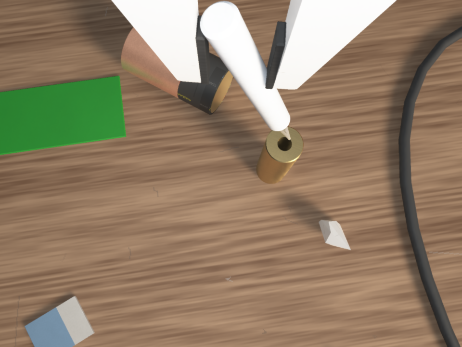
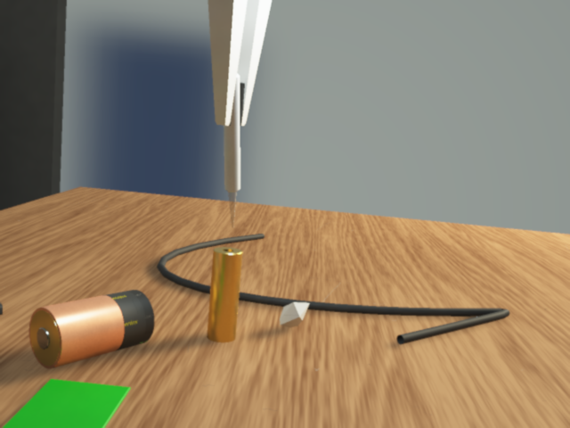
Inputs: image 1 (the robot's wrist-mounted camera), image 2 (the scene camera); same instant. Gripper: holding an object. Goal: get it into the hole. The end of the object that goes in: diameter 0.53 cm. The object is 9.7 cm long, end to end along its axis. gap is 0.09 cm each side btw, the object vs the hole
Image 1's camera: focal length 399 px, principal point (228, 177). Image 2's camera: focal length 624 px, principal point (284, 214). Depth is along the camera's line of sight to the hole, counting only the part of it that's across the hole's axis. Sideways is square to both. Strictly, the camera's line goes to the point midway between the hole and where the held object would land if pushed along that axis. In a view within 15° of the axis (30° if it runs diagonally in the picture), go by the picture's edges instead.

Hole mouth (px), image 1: (284, 143)
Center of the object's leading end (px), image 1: (289, 138)
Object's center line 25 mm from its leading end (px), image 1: (279, 121)
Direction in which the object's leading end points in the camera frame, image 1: [0.30, 0.18, 0.94]
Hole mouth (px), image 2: (228, 250)
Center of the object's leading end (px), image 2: (232, 227)
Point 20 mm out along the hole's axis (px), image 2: (230, 219)
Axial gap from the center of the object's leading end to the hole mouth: 14.9 mm
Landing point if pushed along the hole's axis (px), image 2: (230, 250)
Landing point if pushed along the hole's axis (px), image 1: (284, 147)

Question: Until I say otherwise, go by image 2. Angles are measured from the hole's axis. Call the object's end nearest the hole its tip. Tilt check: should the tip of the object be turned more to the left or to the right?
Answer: left

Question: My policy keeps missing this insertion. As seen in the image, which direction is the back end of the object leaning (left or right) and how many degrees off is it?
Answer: Left, 5 degrees

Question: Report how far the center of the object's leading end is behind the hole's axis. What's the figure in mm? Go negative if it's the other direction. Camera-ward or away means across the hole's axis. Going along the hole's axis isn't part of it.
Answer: -0.7

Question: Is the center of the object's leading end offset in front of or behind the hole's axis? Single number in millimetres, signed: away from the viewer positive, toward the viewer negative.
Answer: -0.7

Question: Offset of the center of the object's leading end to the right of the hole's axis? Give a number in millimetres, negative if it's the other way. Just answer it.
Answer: 1.7

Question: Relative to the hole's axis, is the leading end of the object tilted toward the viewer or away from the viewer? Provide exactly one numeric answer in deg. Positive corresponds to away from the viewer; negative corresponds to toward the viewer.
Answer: 18

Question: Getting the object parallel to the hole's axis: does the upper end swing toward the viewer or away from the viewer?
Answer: Away
